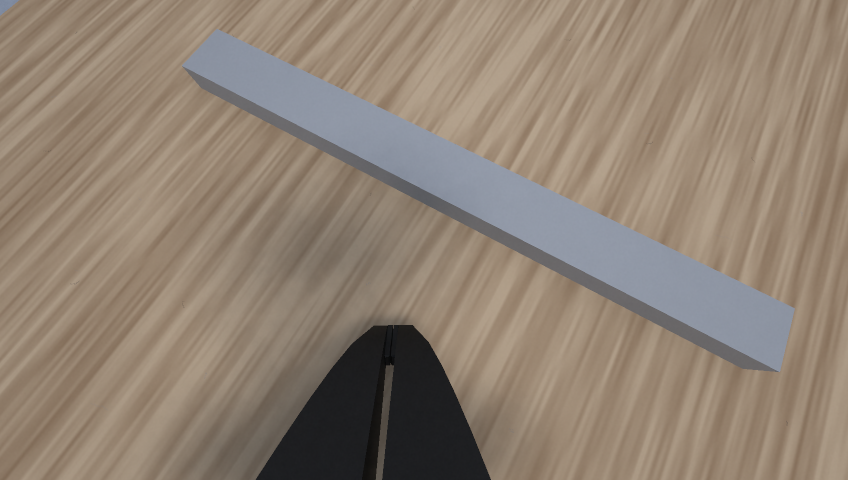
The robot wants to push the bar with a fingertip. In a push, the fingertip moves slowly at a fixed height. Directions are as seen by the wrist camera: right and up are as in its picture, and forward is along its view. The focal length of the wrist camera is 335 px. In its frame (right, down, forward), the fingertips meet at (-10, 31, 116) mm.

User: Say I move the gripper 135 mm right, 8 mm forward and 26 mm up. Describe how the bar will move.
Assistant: It slides, and turns counterclockwise by about 15° (seen from above).
